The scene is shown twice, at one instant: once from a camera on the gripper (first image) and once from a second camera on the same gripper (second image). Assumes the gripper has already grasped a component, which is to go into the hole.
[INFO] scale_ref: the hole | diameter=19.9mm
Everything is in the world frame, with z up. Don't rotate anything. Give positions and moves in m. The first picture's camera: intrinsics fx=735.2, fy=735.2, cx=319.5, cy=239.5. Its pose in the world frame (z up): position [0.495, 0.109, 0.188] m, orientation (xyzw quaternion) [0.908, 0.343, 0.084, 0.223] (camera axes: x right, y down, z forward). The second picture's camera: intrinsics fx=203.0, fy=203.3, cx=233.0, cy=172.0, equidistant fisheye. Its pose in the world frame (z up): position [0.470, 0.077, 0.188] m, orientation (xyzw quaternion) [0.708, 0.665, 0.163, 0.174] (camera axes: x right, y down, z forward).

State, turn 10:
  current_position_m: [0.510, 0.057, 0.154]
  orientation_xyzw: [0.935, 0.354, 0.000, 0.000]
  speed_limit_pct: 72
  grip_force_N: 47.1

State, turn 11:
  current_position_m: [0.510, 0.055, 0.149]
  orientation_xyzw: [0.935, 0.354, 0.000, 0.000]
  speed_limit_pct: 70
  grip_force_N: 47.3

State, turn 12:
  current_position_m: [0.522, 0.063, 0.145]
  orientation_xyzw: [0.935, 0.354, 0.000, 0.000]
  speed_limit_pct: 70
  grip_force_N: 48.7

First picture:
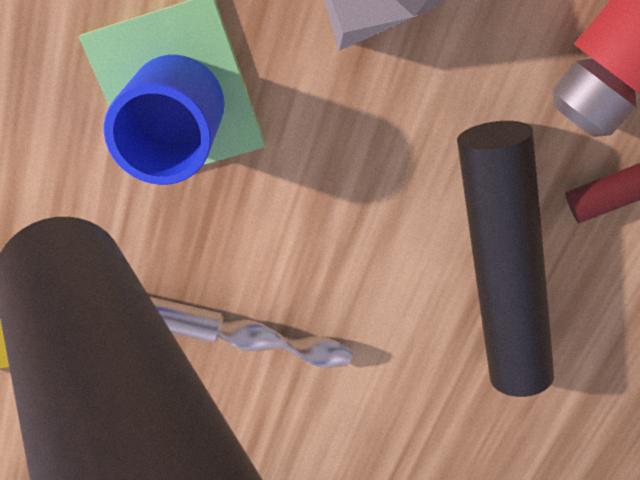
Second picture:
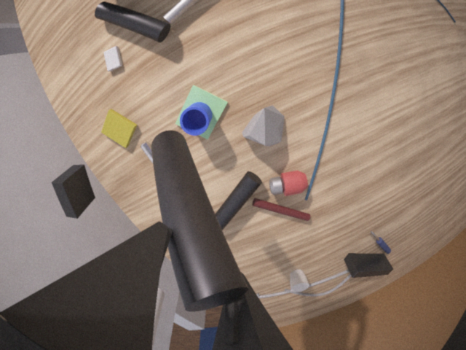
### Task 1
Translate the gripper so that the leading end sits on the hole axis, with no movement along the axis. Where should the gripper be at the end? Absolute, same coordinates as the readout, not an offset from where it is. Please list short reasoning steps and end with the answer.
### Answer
Now at [0.522, 0.063, 0.145]
Move by [0.002, 0.002, 0.000]
x: 0.522 + 0.002 = 0.524
y: 0.063 + 0.002 = 0.065
z: 0.145 + 0.000 = 0.145
Answer: [0.524, 0.065, 0.145]
